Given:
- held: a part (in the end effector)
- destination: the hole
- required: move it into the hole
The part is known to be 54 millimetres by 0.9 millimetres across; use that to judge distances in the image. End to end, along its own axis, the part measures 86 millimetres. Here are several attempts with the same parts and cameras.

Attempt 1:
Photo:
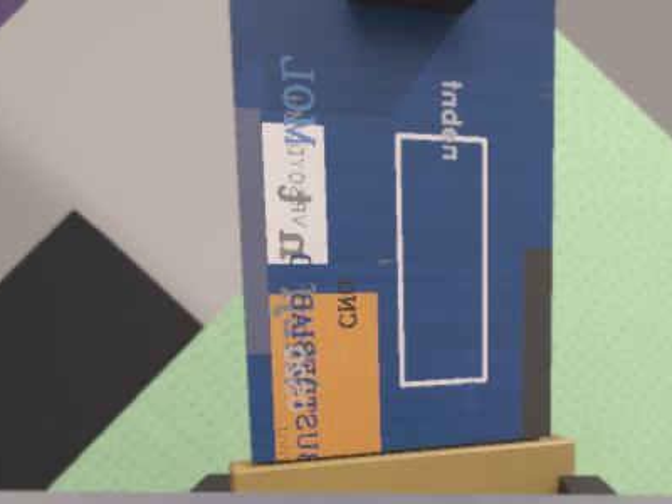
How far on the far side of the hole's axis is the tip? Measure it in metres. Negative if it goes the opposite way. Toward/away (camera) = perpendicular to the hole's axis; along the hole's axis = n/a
0.0000
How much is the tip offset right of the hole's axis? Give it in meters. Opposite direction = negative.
0.0000
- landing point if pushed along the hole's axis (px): (410, 450)
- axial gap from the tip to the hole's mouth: 0.0002 m

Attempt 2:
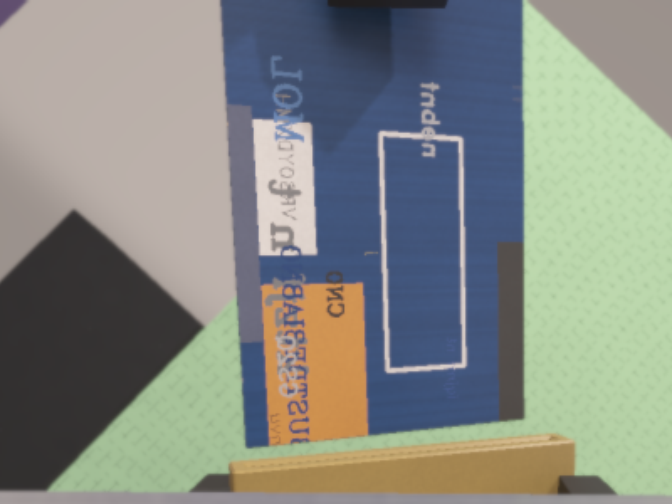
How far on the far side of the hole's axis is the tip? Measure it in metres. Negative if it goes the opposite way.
0.0062
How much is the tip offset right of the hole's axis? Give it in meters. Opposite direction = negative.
-0.0025
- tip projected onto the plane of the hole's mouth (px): (395, 442)
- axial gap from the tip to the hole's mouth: 0.0019 m

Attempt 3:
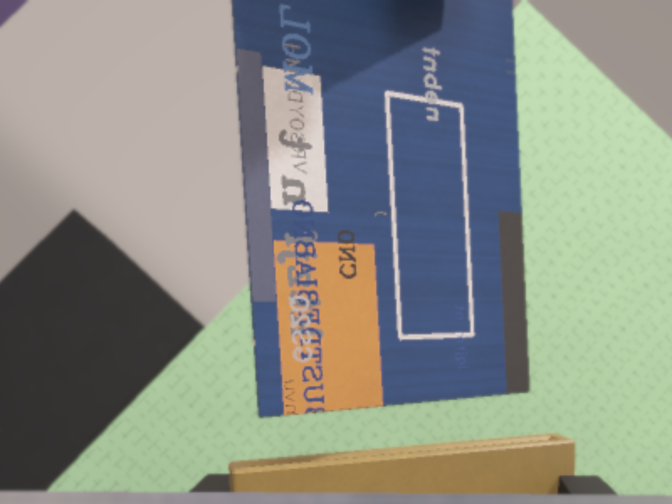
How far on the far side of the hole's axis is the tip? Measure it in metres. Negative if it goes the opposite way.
0.0002
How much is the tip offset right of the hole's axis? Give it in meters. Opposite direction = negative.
0.0000
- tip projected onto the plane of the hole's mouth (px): (410, 449)
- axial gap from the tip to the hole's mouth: 0.0081 m

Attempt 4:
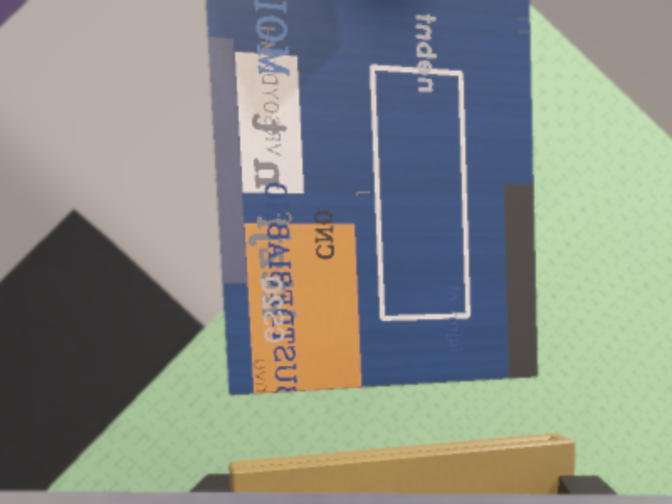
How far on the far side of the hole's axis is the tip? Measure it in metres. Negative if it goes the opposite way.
-0.0008
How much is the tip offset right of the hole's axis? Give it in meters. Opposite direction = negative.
-0.0028
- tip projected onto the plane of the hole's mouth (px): (393, 451)
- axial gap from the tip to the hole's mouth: 0.0114 m

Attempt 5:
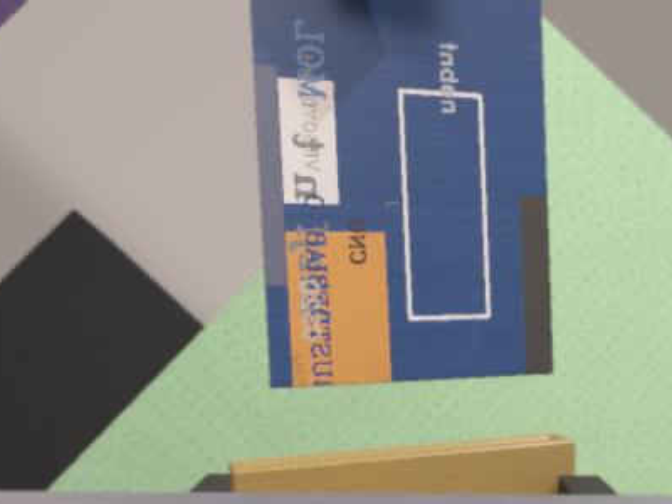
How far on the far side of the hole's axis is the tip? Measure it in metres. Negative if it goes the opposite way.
0.0091
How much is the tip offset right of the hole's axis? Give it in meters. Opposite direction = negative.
0.0018
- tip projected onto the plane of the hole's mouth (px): (420, 439)
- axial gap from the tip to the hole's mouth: 0.0109 m

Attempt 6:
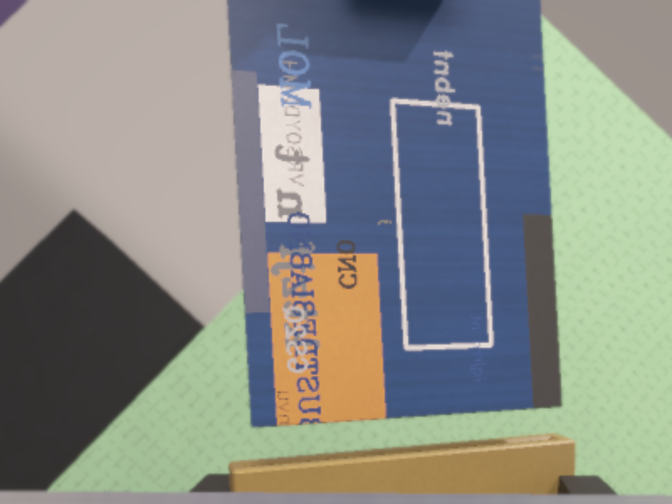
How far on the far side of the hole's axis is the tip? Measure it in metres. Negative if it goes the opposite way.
-0.0045
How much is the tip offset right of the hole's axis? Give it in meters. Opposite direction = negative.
0.0012
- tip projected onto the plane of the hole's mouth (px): (417, 456)
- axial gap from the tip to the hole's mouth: 0.0066 m
